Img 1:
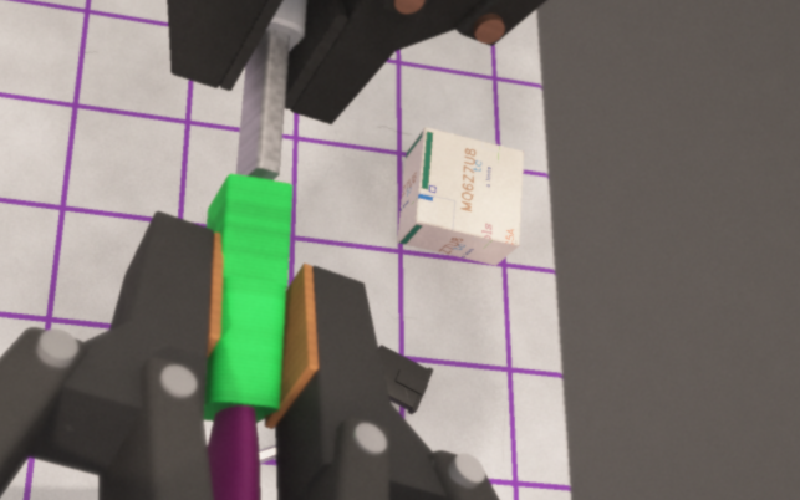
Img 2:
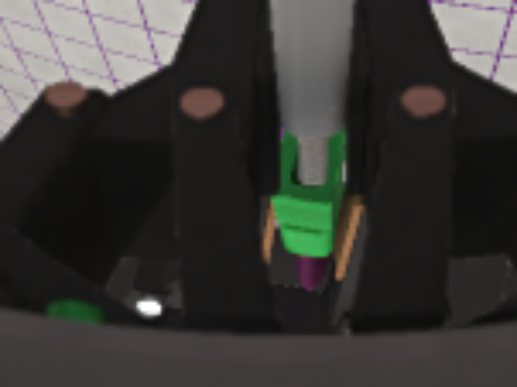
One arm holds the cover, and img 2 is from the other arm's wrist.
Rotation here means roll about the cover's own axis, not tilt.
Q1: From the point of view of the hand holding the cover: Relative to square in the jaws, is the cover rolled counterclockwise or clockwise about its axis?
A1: counterclockwise
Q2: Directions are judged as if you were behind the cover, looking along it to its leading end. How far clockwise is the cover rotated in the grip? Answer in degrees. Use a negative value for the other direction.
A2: -6
